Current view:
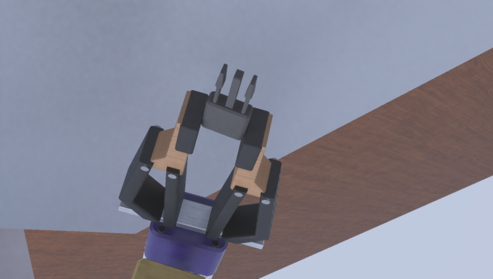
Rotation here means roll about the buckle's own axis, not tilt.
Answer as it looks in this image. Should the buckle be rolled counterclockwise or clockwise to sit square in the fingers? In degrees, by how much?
Counterclockwise, 6.7 degrees
